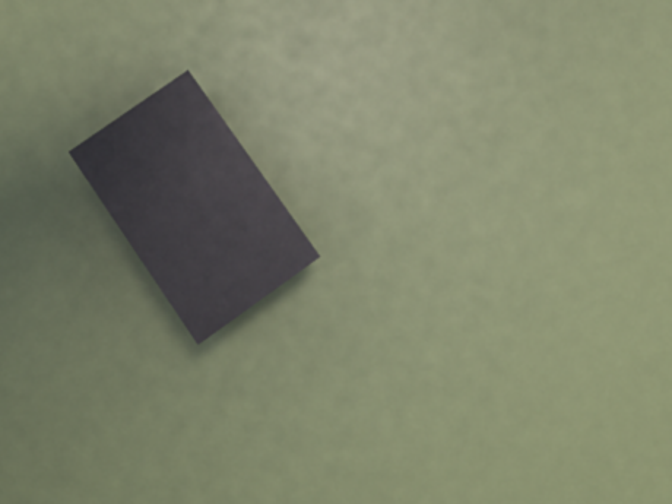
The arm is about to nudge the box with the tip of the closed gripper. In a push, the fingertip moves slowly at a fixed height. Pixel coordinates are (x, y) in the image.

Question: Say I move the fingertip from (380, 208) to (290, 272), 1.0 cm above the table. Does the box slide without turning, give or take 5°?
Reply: No.
